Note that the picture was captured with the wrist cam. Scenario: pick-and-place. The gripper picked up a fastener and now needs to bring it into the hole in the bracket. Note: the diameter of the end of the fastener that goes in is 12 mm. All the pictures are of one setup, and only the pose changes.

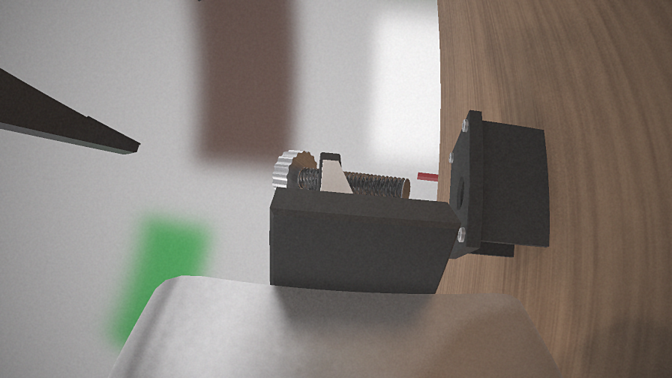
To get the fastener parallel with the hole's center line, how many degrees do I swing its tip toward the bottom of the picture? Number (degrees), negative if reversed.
-1
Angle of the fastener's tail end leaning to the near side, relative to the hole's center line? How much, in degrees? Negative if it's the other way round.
-17
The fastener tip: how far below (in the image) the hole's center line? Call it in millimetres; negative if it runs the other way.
+2
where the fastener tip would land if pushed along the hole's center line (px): [463, 197]

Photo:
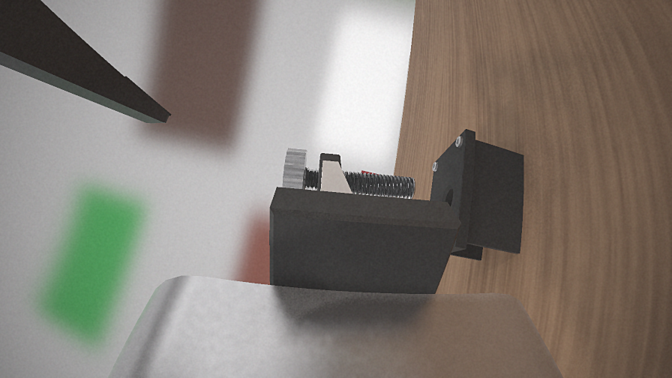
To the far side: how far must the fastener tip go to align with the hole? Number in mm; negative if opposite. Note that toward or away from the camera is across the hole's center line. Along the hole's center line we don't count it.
+1
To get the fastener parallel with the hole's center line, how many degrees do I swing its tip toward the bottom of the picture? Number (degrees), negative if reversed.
+8
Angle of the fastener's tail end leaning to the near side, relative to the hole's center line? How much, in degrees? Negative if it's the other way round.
+4
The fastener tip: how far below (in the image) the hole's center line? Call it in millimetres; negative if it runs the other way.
-2
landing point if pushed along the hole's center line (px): [448, 197]

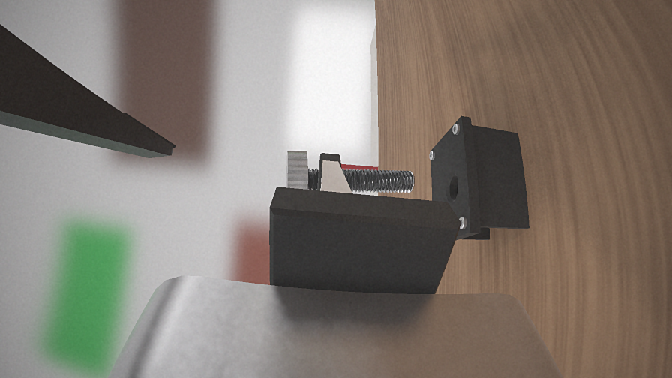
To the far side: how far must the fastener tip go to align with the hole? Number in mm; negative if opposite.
-3
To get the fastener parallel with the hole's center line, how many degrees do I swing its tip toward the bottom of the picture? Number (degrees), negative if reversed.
+3
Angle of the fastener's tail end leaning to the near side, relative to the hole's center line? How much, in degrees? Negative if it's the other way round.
+7
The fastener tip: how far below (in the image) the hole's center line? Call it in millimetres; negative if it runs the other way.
-1
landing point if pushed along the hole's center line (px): [450, 185]

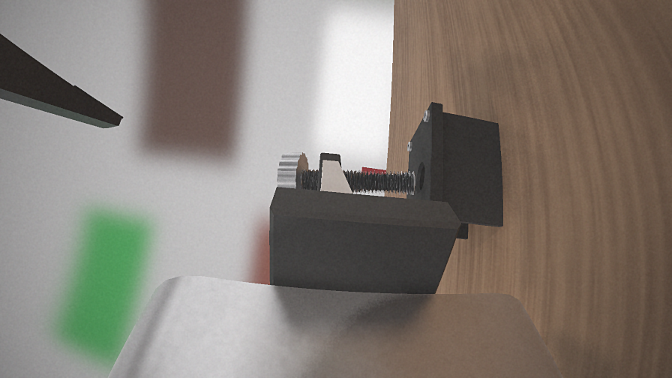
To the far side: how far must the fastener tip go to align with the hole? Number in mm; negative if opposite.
+6
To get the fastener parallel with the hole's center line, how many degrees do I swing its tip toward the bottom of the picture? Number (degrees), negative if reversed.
+6
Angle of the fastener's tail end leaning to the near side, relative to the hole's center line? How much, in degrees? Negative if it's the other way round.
-7
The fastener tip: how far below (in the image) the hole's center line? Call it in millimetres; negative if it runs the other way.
+3
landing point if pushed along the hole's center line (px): [422, 184]

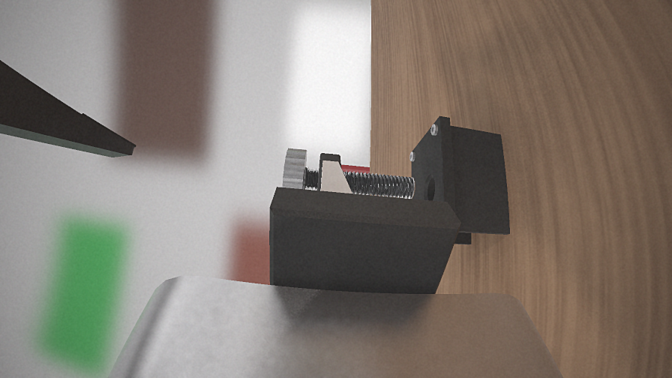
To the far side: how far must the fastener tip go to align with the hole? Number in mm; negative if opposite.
0
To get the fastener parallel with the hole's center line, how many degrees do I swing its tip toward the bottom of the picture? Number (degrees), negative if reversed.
0
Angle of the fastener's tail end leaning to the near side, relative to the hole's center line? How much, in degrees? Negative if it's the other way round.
0
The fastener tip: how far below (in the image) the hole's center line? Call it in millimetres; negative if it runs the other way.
0
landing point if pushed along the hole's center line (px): [429, 190]

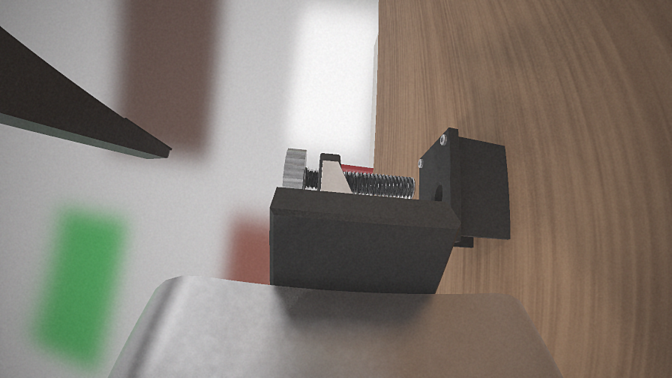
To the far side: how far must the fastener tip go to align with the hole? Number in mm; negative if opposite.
+10
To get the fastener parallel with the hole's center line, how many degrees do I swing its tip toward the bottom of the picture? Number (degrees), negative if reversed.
+2
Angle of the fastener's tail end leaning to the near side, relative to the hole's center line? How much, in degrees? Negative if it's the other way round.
0
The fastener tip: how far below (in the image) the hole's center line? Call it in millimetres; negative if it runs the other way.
-2
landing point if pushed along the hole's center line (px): [444, 192]

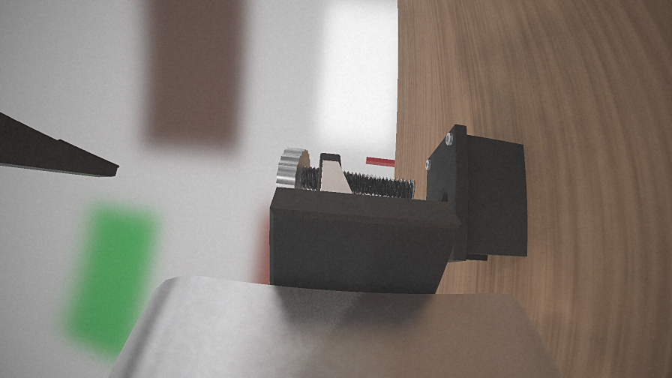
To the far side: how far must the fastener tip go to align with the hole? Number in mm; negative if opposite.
-4
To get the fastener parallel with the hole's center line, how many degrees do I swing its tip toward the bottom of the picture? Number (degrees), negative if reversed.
-1
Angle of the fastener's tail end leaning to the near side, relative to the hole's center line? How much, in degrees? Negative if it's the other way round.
-7
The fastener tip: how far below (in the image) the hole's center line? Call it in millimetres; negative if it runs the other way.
-5
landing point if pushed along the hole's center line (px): [440, 194]

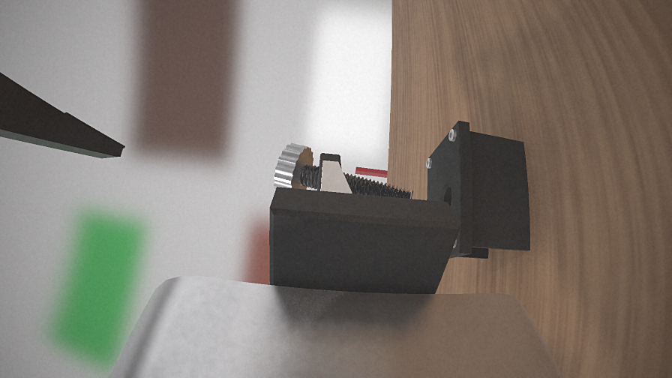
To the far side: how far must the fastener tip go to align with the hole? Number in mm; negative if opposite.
0
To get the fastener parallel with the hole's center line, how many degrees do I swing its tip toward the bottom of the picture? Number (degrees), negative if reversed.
-8
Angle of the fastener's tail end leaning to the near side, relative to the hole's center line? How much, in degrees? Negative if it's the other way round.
-13
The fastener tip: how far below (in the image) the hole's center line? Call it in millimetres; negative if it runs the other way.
+3
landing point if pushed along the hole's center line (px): [444, 205]
